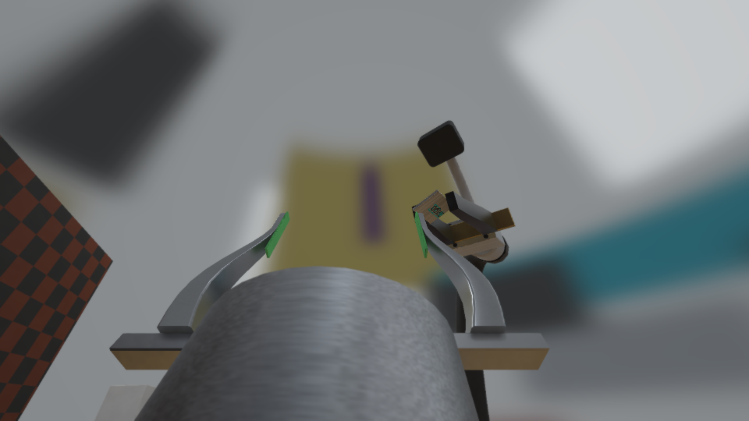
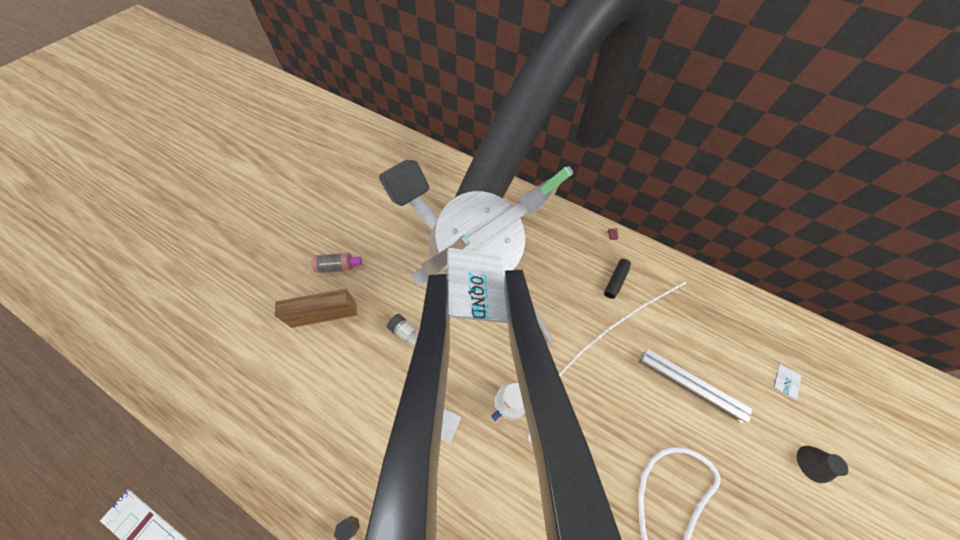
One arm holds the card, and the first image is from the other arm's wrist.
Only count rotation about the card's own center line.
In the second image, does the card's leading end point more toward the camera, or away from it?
away
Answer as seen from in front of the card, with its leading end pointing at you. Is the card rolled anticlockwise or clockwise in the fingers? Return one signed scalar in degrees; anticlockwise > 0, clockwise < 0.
+20
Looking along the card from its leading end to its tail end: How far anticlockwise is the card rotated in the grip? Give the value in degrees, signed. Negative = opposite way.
+20
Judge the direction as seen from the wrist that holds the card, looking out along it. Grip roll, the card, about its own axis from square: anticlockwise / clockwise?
clockwise
